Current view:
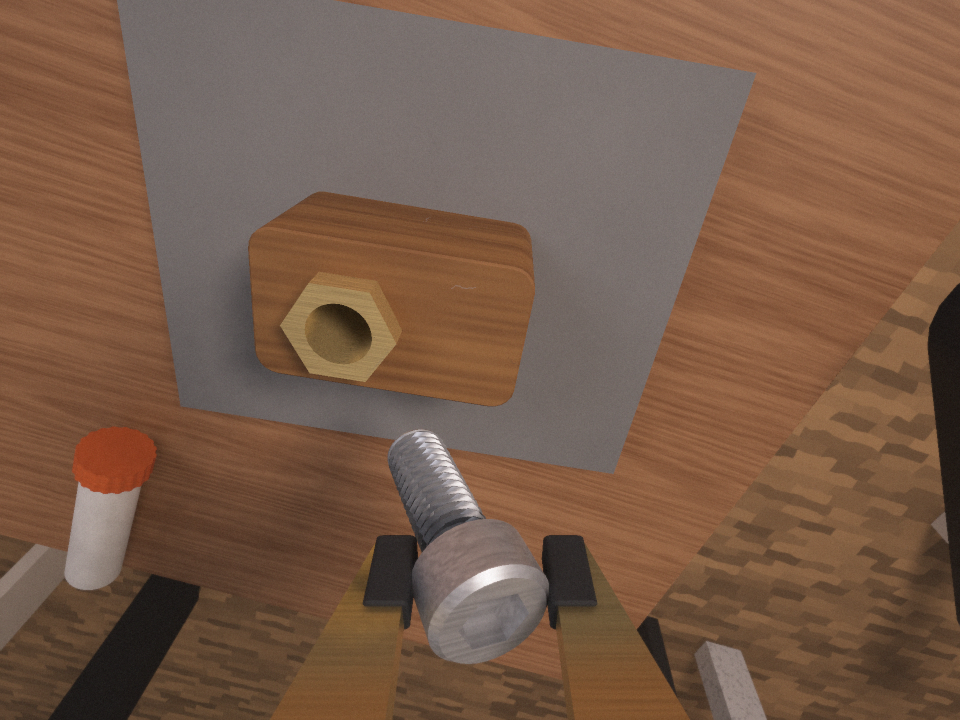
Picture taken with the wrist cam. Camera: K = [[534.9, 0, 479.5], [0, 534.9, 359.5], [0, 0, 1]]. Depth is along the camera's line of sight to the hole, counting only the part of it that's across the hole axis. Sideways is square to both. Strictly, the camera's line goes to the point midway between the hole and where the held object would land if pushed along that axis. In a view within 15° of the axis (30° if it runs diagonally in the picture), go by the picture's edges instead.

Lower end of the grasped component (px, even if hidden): [415, 452]
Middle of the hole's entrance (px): [338, 334]
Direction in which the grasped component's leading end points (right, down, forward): [-0.37, -0.43, 0.82]
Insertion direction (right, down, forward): [0.06, -0.49, 0.87]
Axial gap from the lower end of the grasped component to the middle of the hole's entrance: 7.0 mm
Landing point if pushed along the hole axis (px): [419, 436]
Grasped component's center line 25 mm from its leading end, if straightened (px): [396, 521]
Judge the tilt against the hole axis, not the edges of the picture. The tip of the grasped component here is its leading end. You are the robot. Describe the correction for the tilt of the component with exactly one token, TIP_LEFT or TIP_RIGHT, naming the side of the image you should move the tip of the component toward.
TIP_RIGHT
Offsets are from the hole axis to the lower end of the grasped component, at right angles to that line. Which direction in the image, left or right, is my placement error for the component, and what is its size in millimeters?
Right, 30.0 mm
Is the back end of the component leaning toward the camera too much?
Yes
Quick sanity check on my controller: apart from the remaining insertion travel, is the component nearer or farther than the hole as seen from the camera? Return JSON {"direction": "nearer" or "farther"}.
{"direction": "farther"}
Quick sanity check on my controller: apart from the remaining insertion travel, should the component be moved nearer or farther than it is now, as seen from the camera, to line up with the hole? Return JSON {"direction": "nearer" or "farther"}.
{"direction": "nearer"}
